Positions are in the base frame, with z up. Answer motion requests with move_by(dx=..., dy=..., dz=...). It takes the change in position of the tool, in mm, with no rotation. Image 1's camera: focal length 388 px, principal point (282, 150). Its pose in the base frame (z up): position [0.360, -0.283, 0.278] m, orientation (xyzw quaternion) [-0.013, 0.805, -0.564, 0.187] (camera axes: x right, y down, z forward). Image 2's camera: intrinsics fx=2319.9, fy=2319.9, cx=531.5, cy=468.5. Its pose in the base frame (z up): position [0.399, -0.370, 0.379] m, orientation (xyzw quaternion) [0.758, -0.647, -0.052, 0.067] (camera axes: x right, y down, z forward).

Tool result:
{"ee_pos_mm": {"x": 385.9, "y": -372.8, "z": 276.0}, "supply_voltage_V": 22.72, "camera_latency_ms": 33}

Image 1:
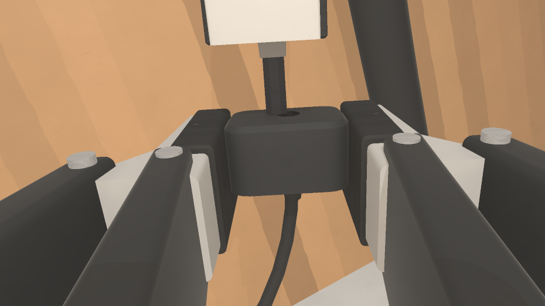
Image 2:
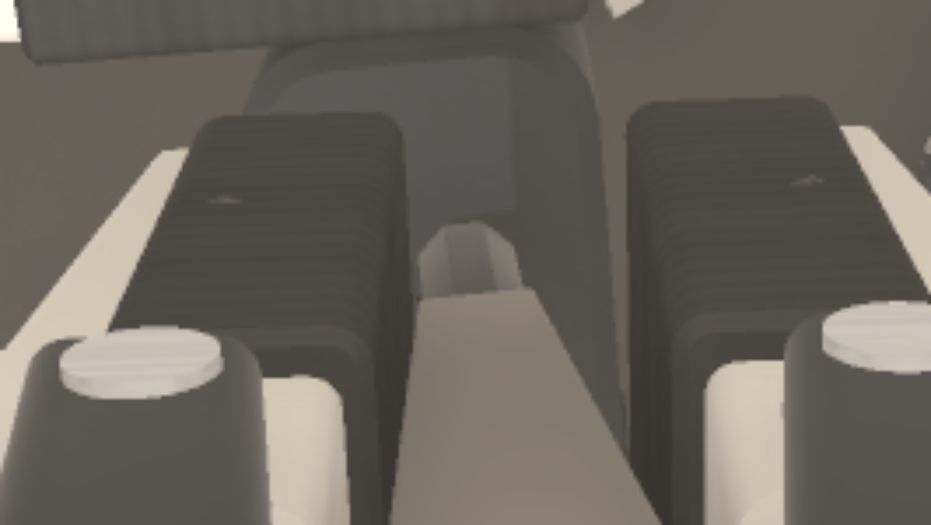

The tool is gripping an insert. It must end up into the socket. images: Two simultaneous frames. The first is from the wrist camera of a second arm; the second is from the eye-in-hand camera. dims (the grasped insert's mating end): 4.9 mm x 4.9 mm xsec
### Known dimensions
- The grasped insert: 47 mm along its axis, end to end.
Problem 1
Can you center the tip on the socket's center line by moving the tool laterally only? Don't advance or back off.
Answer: move_by(dx=-2.6, dy=-0.5, dz=-0.6)
